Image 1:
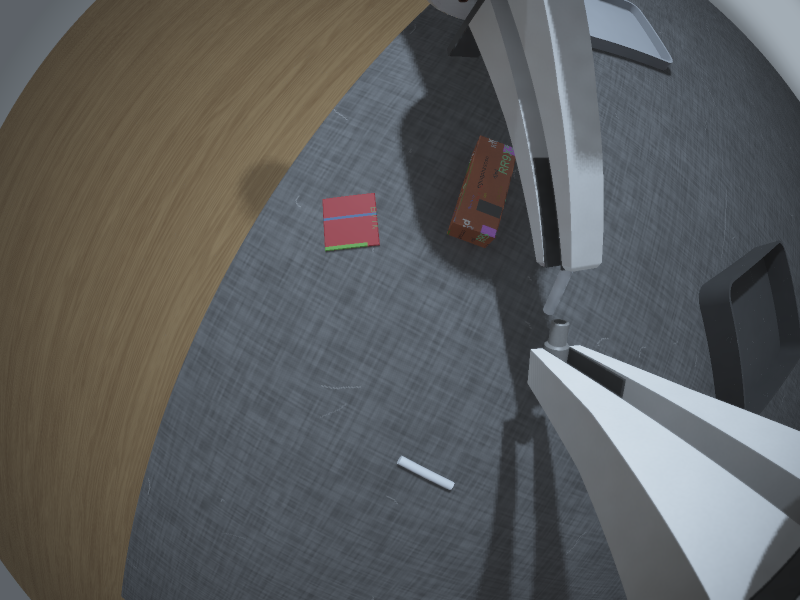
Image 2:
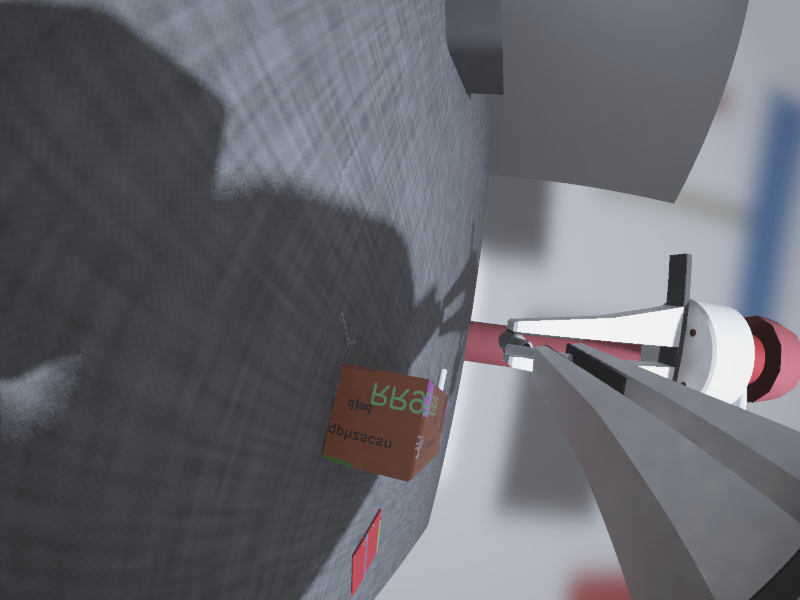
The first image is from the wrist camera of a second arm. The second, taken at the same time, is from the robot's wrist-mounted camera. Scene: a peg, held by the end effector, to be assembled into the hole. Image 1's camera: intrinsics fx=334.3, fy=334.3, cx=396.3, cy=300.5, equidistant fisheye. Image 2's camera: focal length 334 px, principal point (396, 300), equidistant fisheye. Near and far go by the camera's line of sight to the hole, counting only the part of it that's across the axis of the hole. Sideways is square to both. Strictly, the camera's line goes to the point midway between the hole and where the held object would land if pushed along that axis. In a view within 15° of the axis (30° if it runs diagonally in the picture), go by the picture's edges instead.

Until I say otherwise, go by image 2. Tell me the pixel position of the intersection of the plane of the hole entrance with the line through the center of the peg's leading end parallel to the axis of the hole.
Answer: (507, 348)
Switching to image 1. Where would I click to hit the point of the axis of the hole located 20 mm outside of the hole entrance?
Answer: (565, 273)
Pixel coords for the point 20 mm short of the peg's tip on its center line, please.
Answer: (564, 274)
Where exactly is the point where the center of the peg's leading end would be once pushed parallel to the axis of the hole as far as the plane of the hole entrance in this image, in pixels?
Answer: (548, 313)
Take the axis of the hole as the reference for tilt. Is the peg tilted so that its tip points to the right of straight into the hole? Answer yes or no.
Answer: no
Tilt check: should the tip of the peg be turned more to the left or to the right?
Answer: right
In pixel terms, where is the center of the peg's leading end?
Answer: (548, 310)
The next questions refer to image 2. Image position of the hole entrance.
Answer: (526, 348)
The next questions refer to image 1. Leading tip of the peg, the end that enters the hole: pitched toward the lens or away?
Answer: Away
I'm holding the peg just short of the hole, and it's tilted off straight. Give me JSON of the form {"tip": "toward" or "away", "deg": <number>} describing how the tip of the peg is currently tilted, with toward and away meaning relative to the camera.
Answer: {"tip": "away", "deg": 22}
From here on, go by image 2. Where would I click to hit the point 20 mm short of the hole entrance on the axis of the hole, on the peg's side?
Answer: (546, 357)
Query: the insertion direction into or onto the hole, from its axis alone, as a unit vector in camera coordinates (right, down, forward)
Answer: [-0.09, -0.06, 0.99]
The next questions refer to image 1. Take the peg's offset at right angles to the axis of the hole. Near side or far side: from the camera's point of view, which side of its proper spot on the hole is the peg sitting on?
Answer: Far side
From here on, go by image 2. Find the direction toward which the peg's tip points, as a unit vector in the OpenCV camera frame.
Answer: [-0.54, -0.04, 0.84]
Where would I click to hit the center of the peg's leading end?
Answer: (508, 349)
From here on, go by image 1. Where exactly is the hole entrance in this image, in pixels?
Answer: (560, 321)
